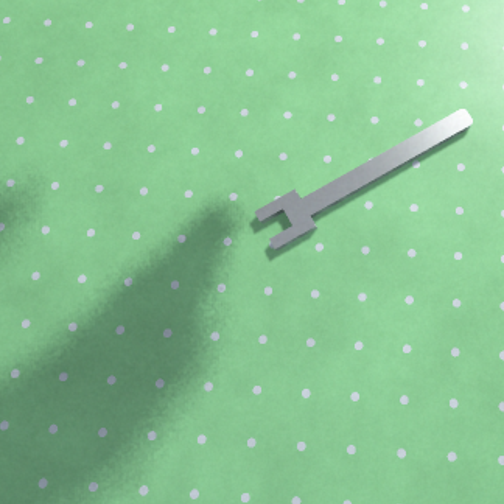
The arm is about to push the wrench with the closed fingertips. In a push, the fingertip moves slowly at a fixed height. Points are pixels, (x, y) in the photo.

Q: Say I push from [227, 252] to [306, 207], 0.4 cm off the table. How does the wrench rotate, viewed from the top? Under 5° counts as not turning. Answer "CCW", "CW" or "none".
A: none
